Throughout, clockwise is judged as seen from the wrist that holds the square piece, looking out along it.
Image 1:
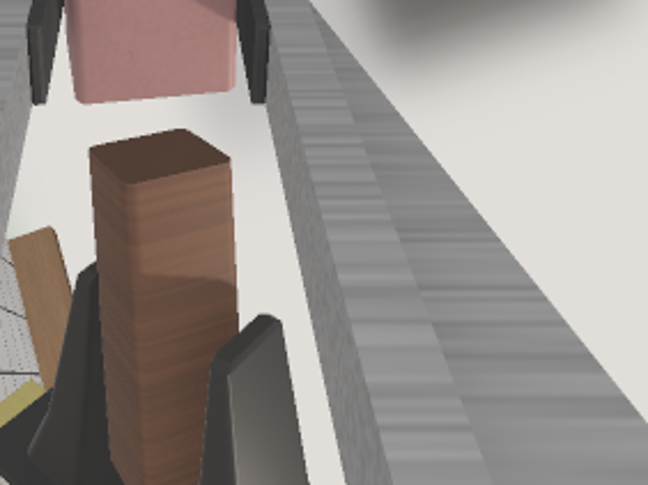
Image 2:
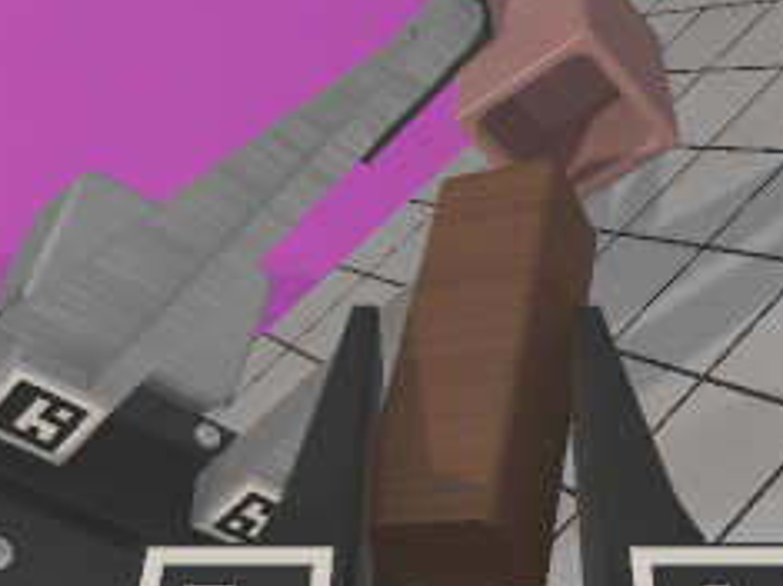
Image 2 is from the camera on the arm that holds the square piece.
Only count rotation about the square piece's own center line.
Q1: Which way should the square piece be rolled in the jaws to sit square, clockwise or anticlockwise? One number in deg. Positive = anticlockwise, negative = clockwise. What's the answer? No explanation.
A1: -25
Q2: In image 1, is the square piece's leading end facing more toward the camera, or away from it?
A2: toward
